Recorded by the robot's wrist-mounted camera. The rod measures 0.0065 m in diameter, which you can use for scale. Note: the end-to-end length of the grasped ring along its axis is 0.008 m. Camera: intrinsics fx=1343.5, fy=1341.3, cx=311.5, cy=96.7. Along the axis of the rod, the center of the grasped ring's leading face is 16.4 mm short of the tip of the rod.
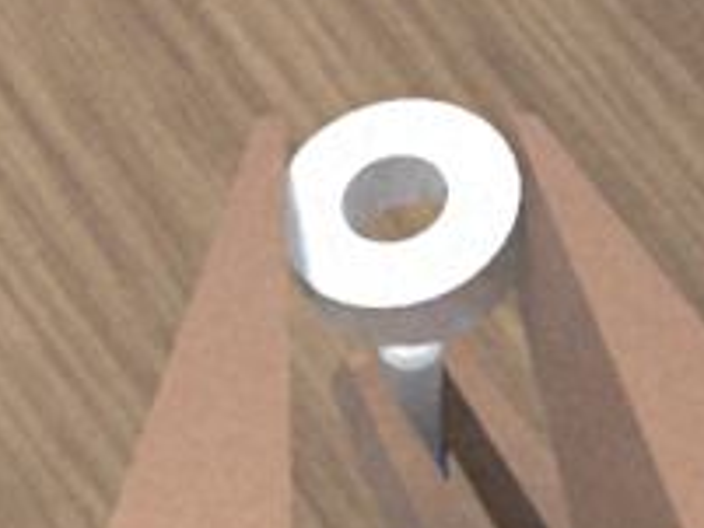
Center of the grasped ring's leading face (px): [411, 246]
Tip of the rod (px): [409, 336]
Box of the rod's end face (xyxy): [386, 316, 432, 357]
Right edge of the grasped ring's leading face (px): [528, 230]
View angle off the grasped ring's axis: 35 deg
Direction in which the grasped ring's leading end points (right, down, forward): [0.25, 0.63, 0.73]
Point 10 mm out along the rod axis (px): [407, 282]
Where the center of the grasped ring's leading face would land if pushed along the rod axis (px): [414, 338]
